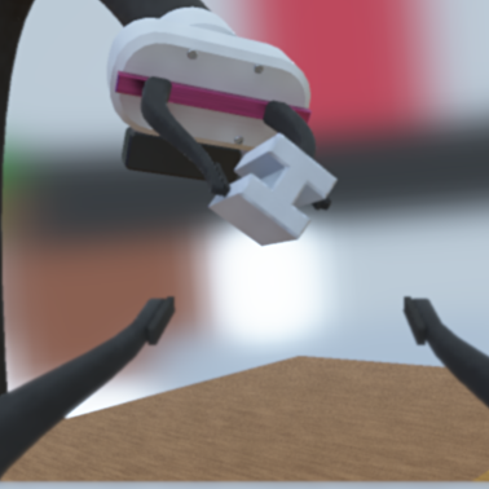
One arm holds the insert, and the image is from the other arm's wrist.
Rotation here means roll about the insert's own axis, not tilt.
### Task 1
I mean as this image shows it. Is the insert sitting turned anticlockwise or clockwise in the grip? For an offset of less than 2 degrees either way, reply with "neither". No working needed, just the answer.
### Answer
Clockwise
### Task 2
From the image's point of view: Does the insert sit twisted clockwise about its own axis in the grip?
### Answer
Yes
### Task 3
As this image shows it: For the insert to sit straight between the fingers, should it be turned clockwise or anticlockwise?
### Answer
Anticlockwise
